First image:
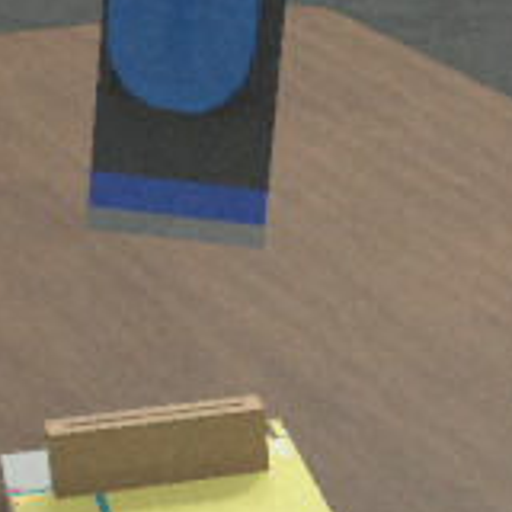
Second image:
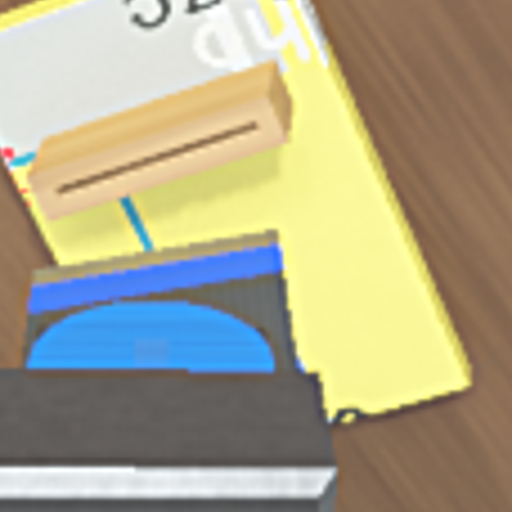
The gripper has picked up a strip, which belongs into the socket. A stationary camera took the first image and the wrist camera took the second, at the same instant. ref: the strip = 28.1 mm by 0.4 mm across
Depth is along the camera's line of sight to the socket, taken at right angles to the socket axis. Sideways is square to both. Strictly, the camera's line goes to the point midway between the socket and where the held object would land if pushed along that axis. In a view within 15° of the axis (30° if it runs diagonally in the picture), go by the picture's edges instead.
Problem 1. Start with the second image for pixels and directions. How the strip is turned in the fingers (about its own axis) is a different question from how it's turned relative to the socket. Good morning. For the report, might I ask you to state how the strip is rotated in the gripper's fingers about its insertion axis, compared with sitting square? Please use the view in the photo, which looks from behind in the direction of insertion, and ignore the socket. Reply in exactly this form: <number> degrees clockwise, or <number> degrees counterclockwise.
11 degrees counterclockwise
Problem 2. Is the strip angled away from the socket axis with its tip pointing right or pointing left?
Left
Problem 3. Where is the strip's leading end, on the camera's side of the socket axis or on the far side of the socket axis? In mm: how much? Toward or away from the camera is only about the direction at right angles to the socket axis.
Camera's side, 6 mm
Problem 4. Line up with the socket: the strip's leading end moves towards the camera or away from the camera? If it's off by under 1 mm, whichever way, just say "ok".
Away
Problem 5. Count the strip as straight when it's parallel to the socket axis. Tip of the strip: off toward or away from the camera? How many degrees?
Away, 7°
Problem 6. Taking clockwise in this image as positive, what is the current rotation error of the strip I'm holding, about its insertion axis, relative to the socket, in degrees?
+13°
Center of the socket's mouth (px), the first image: (155, 414)
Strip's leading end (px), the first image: (175, 239)
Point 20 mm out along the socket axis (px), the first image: (144, 303)
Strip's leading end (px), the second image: (156, 250)
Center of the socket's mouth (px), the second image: (154, 160)
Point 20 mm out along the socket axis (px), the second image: (129, 239)
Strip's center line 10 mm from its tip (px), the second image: (156, 292)
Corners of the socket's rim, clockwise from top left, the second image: (56, 189), (253, 123), (256, 130), (59, 196)
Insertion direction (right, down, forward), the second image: [0.14, -0.40, 0.91]
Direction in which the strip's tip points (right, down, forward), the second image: [-0.01, -0.33, 0.94]
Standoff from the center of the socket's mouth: 30 mm
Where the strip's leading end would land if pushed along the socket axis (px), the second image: (190, 131)
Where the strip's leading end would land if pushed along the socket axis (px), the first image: (190, 405)
